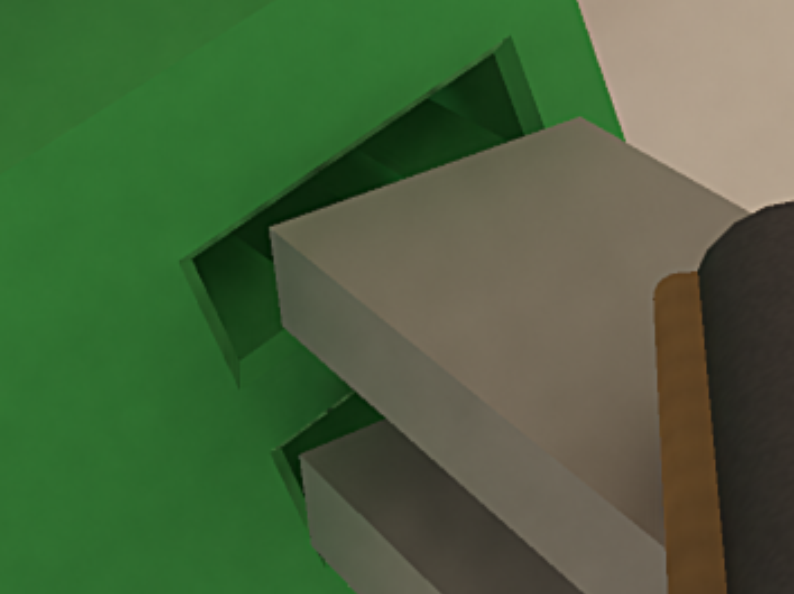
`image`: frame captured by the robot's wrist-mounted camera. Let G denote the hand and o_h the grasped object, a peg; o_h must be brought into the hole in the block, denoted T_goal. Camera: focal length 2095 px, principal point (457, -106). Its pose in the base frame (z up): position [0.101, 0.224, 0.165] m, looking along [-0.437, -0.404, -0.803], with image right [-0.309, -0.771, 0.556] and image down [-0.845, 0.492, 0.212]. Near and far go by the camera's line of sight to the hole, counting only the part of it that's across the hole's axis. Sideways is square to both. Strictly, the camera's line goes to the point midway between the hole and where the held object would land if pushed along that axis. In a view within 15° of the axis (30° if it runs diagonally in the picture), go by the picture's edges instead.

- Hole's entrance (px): (417, 302)
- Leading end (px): (441, 324)
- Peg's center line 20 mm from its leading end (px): (644, 481)
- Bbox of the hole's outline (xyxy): [213, 77, 595, 523]
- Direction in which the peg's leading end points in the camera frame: [-0.52, -0.23, 0.82]
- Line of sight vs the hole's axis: 41°
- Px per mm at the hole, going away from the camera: 12.6
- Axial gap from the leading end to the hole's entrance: 3 mm
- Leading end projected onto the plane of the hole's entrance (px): (410, 302)
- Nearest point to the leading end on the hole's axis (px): (449, 324)

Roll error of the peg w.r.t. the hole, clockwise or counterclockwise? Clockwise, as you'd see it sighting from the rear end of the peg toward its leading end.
Clockwise

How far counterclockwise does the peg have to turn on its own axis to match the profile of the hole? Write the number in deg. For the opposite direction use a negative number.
+15

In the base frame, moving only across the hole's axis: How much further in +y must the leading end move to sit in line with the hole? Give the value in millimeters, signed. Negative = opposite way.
0

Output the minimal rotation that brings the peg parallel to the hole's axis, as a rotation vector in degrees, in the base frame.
[2, 0, 0]

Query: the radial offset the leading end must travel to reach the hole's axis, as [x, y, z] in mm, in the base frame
[-0.4, -0.4, 0.0]

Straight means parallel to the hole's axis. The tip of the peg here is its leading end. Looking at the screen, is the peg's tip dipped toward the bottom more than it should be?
No

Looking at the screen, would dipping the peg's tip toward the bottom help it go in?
Yes

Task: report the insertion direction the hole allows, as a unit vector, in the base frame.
[0.00, 0.00, -1.00]
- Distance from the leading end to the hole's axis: 1 mm
